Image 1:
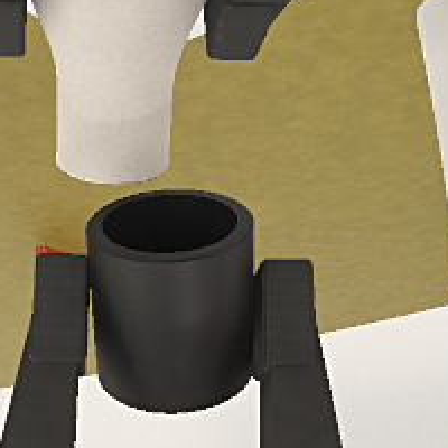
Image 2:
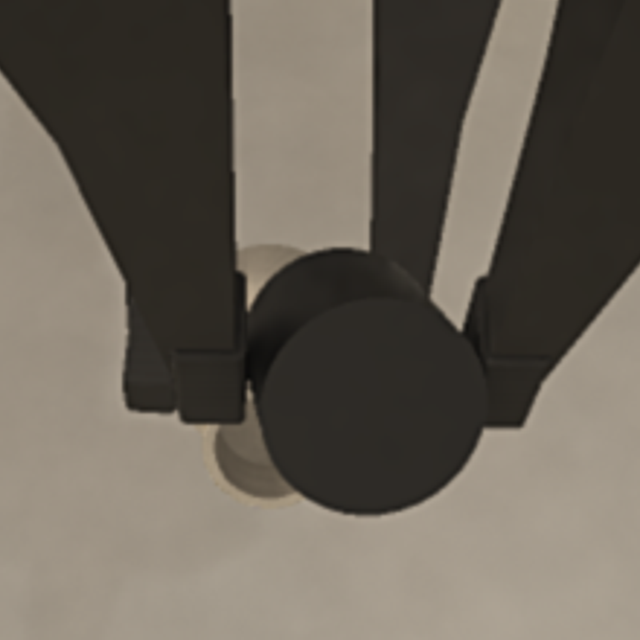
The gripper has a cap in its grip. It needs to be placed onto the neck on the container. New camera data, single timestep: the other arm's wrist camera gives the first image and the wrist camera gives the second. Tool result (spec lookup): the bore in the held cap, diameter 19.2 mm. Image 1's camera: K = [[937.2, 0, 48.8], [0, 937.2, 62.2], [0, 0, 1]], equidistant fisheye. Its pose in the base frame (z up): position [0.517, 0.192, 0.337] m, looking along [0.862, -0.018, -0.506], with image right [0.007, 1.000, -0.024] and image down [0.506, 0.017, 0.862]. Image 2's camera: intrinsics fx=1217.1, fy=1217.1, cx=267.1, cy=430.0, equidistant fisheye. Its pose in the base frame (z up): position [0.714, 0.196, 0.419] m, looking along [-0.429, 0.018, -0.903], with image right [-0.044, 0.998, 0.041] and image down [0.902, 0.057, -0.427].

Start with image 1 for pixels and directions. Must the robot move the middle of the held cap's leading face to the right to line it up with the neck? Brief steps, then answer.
Leading end at (169, 221), neck at (112, 163)
Gap along the axis ≈ 2.7 mm
Pushed straight on, it lands at (170, 203)
Its miss has a component of 60.1 px to the right
Scale that way ≈ 6.81 px/mm
Offset = 60.1 / 6.81 = 8.8 mm
Answer: No

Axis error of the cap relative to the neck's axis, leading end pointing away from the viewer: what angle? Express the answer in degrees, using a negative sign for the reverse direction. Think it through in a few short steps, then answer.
Leading end at (169, 221)
20 mm back along its center line: (174, 341)
If it were straight, that would be at (161, 342)
The difference has a component of 0.8 px away from the viewer
At about 3.5 px/mm, that's 0.8 / 3.5 = 0.2 mm
Its back end leans asin(0.2 / 20) = 1° that way, so its leading end points toward the viewer
Answer: -1

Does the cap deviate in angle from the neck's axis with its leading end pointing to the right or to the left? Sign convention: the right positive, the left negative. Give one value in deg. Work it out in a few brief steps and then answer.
Leading end at (169, 221)
20 mm back along its center line: (174, 341)
If it were straight, that would be at (161, 342)
The difference has a component of 13.3 px to the right
At about 6.69 px/mm, that's 13.3 / 6.69 = 2.0 mm
Its back end leans asin(2.0 / 20) = 6° that way, so its leading end points to the left
Answer: -6

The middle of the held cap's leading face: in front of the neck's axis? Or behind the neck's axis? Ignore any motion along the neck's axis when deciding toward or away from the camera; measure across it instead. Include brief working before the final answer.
Image 1: leading end at (169, 221), neck at (112, 163)
Image 2: leading end at (338, 342), neck at (269, 448)
Let g be the gap along the axis, d the offset away from image 1's camera, and s the offset to the right in image 1
s ≈ 8.8 mm
In image 1 it looks 7.9 mm out along the axis: 0.93 g - 0.36 d + 0.01 s = 7.9
In image 2 it looks -12.8 mm out along the axis: 0.36 g + 0.93 d - 0.03 s = -12.8
Solving: g = 2.8 mm, d = -14.6 mm
Answer: In front
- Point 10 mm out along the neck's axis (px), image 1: (110, 222)
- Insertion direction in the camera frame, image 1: [0.01, -0.97, -0.26]
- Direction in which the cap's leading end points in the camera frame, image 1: [-0.09, -0.96, -0.26]
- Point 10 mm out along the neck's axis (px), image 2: (269, 477)
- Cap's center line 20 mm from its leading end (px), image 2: (367, 395)
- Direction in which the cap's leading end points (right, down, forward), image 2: [-0.10, -0.35, 0.93]
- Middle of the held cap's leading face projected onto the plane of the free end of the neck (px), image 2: (337, 336)

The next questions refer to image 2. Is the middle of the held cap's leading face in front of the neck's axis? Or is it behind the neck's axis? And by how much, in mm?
In front, 14.0 mm

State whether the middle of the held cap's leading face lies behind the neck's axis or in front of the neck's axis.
In front
